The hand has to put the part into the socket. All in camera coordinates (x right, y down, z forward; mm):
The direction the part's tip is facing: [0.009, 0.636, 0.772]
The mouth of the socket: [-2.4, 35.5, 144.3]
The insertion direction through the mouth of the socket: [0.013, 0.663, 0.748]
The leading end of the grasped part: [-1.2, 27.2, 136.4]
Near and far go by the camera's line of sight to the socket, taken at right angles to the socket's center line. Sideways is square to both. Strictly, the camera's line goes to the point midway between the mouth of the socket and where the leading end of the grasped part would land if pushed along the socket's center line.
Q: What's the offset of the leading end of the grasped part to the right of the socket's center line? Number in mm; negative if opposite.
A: 1.4
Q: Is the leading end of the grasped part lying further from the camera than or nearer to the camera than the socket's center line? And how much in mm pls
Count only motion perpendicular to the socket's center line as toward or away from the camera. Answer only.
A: 0.9 mm further
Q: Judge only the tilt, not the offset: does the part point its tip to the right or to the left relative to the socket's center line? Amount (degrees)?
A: 0°
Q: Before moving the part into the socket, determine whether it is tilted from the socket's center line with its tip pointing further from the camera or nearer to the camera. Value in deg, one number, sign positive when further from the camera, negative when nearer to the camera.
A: 2
